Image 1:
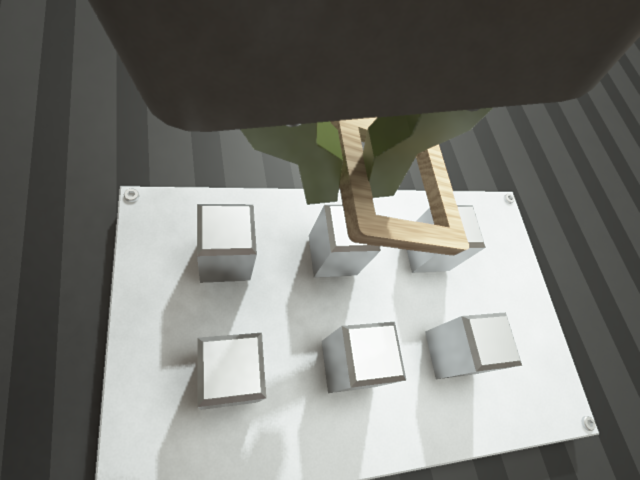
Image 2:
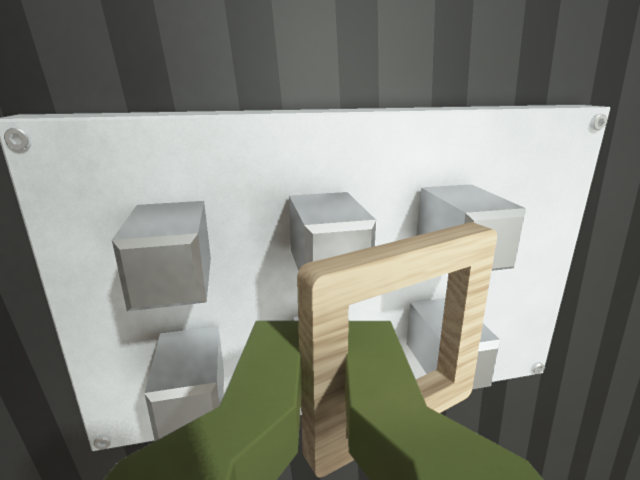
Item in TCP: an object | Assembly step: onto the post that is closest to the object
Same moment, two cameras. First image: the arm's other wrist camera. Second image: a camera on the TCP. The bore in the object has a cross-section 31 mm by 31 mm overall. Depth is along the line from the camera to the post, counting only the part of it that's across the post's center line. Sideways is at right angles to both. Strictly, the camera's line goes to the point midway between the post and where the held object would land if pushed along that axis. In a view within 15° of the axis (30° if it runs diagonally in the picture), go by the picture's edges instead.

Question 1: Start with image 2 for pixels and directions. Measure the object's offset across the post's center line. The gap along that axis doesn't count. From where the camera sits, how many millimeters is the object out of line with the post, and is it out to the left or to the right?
1.8 mm, to the right
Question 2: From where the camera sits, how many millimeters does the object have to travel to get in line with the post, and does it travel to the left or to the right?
1.8 mm, to the left
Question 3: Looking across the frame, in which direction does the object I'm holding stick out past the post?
To the right.
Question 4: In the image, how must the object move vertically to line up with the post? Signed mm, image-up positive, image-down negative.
+2.8 mm
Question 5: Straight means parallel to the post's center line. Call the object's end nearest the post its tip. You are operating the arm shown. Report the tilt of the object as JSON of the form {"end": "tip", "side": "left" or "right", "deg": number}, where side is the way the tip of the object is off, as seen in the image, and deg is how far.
{"end": "tip", "side": "left", "deg": 18}
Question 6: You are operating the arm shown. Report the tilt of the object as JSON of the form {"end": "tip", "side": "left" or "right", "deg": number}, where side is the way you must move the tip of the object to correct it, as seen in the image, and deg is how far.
{"end": "tip", "side": "right", "deg": 18}
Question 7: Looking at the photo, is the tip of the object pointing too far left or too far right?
It's pointing too far left.
